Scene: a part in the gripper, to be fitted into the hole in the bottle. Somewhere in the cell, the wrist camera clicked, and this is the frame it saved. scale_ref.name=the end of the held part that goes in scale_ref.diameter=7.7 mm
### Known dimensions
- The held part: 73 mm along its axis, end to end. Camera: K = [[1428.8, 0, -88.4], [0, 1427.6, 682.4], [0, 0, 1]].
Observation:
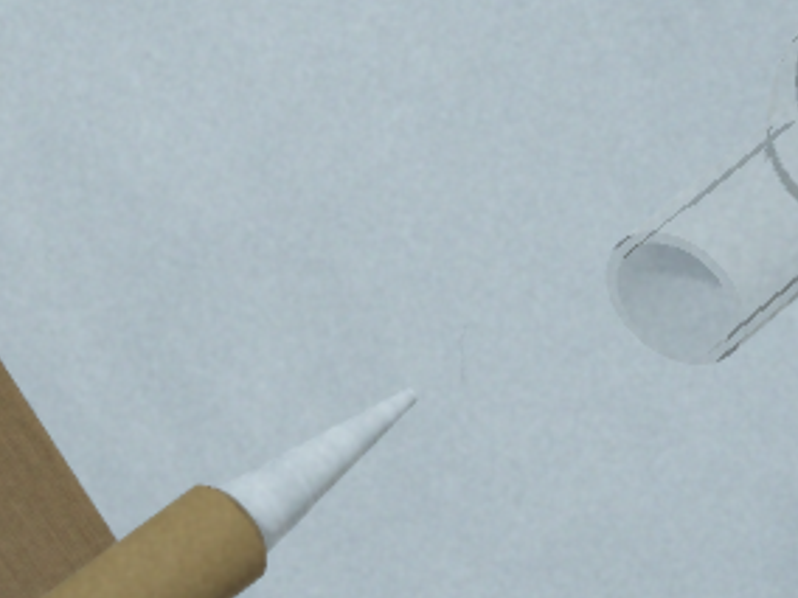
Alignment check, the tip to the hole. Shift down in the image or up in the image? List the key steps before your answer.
Tip at x=411, y=395, hole at x=672, y=299
Gap along the axis ≈ 30.2 mm
Pushed straight in, it lands at x=640, y=209
Its miss has a component of 90.3 px up in the image
Scale that way ≈ 10.35 px/mm
Offset = 90.3 / 10.35 = 8.7 mm
So: Down

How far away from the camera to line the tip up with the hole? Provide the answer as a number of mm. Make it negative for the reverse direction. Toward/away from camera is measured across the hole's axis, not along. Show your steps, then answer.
Tip at x=411, y=395, hole at x=672, y=299
Gap along the axis ≈ 30.2 mm
Pushed straight in, it lands at x=640, y=209
Its miss has a component of 37.7 px closer to the camera
Scale that way ≈ 7.45 px/mm
Offset = 37.7 / 7.45 = 5.1 mm
So: 5.1

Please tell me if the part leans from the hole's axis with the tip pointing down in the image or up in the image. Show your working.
Tip at x=411, y=395
30 mm back along its center line: x=162, y=579
If it were straight, that would be at x=169, y=591
The difference has a component of 13.2 px up in the image
At about 11.16 px/mm, that's 13.2 / 11.16 = 1.2 mm
Its back end leans asin(1.2 / 30) = 2° that way, so its tip points down in the image
So: Down

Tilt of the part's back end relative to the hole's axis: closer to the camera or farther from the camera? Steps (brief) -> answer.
Tip at x=411, y=395
30 mm back along its center line: x=162, y=579
If it were straight, that would be at x=169, y=591
The difference has a component of 2.8 px closer to the camera
At about 3.57 px/mm, that's 2.8 / 3.57 = 0.8 mm
Its back end leans asin(0.8 / 30) = 2° that way, so its tip points farther from the camera
So: Closer

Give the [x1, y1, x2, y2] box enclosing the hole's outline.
[616, 243, 732, 354]

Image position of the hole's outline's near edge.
x=711, y=270

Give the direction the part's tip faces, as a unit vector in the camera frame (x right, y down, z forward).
[0.80, -0.58, 0.16]

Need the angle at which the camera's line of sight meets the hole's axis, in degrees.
52

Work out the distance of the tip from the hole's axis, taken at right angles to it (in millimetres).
10.1
